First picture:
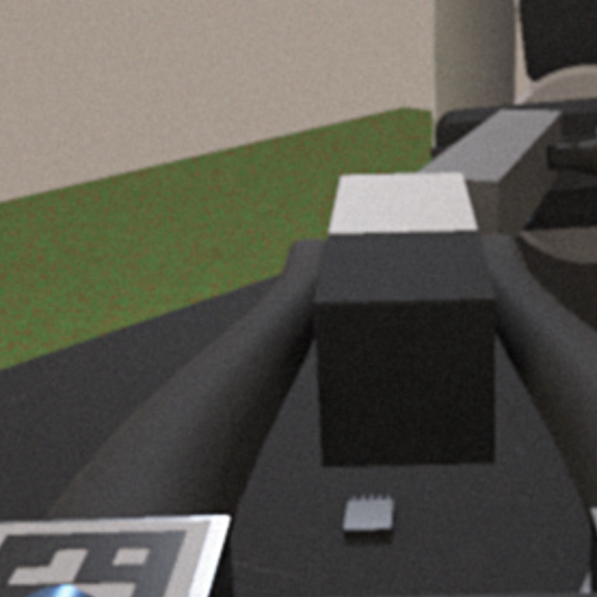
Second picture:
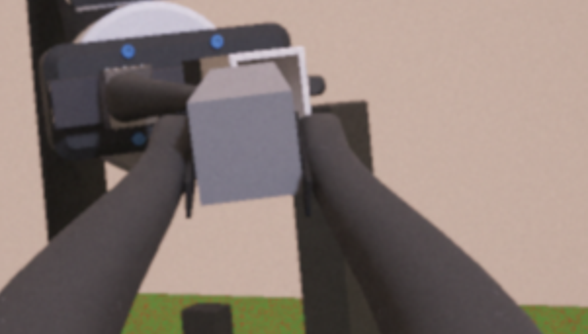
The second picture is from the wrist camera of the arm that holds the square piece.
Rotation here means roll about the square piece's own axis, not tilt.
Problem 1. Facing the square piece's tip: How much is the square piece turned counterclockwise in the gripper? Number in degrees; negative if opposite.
-6.2

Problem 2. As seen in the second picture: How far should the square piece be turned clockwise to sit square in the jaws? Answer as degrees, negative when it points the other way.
6.2

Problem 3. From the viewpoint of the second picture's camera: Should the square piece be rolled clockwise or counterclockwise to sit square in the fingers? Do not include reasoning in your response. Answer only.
clockwise

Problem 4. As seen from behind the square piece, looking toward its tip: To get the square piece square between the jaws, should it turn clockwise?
yes
